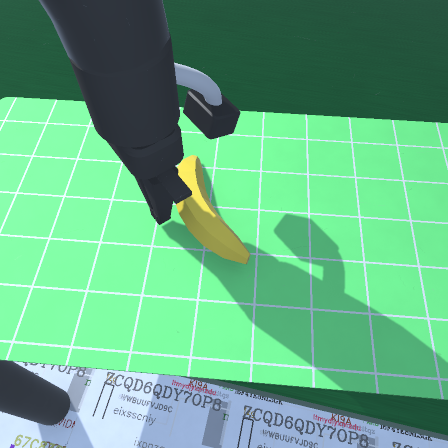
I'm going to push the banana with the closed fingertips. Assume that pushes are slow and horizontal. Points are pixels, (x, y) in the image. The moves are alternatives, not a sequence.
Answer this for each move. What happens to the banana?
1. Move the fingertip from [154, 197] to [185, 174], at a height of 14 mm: It slides, and turns clockwise by about 20° (seen from above).
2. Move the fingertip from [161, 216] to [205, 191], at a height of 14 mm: It slides, and turns clockwise by about 35° (seen from above).
